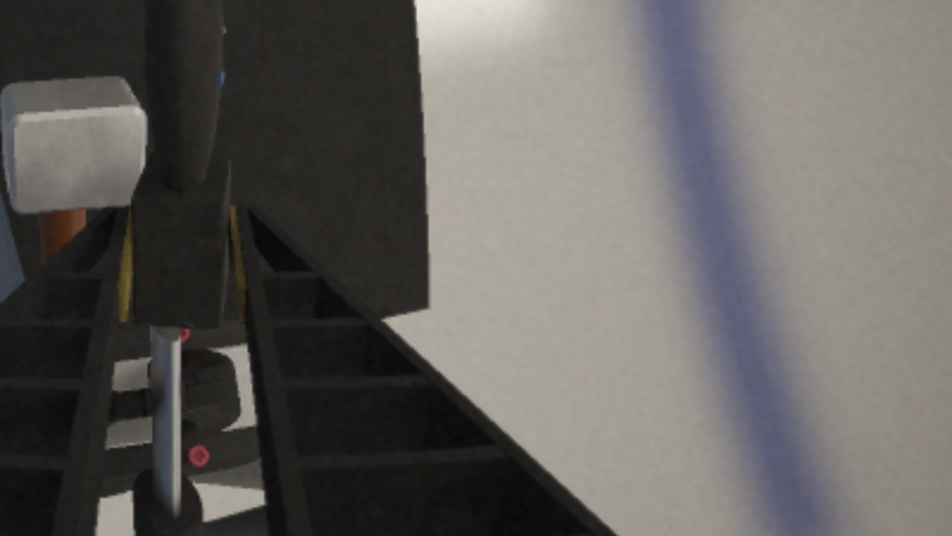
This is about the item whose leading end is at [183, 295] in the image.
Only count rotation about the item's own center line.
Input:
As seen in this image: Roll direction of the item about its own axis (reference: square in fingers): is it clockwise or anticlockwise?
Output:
clockwise
